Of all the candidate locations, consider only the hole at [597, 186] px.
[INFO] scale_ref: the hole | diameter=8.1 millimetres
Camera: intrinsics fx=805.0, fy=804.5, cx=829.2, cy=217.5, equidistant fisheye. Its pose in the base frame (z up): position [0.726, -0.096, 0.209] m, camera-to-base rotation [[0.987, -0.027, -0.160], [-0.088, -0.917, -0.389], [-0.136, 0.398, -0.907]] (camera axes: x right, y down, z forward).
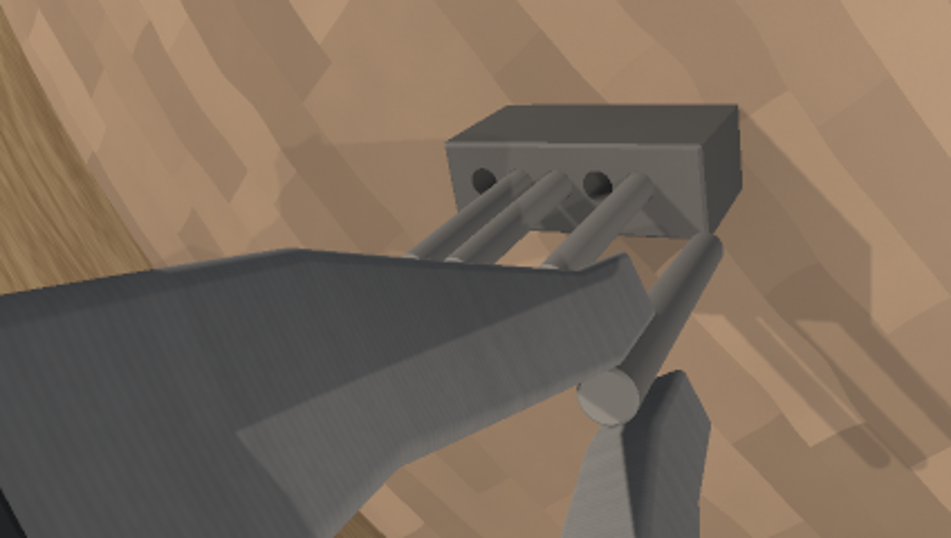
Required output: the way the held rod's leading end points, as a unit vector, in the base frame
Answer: [-0.15, -0.22, -0.96]
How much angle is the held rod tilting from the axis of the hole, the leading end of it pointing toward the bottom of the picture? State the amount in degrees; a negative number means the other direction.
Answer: 13
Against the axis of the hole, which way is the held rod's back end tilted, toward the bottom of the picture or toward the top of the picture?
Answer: up
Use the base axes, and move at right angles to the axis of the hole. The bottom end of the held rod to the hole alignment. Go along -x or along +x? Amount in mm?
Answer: 35.6 mm -x
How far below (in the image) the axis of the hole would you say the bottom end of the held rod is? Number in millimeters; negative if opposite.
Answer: 2.1
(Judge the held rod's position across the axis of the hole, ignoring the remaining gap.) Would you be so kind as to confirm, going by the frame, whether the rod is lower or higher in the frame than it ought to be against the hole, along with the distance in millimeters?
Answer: Lower, 2.1 mm
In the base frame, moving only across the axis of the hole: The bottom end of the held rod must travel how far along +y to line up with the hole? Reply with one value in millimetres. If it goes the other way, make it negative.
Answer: 5.3
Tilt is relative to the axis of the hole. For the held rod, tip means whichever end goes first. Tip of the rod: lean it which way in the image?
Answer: Right
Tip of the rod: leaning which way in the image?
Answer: Left
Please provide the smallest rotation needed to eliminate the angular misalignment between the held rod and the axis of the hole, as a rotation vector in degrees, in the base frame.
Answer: [13, -9, 0]
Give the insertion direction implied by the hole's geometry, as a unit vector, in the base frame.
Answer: [0.00, 0.00, -1.00]
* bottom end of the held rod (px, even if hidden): [705, 249]
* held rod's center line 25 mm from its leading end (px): [684, 280]
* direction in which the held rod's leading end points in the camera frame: [0.00, -0.18, 0.98]
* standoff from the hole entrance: 26.8 mm
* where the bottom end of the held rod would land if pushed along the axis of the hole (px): [736, 201]
